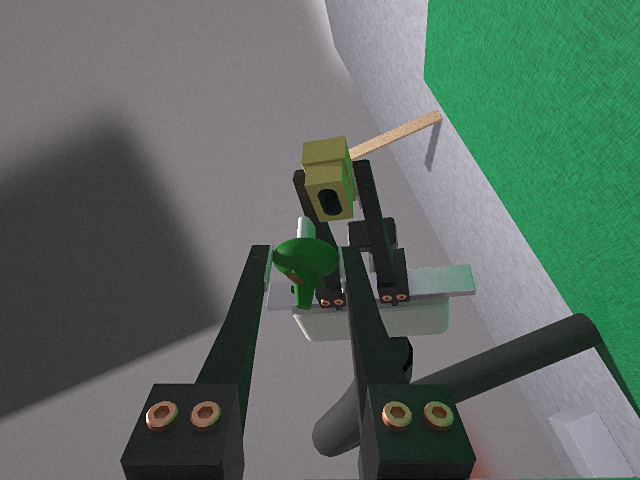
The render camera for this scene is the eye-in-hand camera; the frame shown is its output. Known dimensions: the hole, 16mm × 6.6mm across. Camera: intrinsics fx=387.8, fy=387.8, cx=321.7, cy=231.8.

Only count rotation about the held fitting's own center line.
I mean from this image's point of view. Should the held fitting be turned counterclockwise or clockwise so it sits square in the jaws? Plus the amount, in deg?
17° clockwise

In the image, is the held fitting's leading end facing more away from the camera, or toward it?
away
